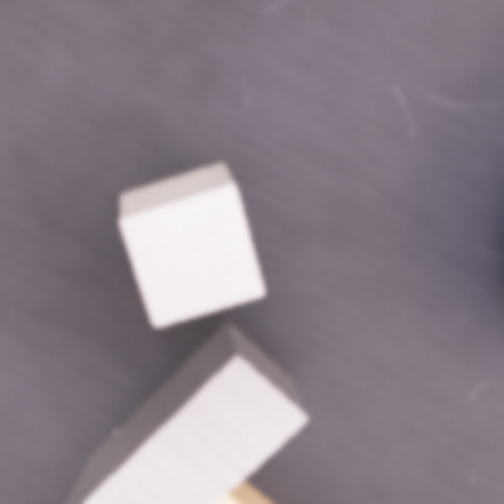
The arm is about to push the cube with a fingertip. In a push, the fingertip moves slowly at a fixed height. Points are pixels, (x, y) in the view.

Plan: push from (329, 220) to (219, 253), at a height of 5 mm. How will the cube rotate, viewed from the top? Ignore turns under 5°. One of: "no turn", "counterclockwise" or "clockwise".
clockwise
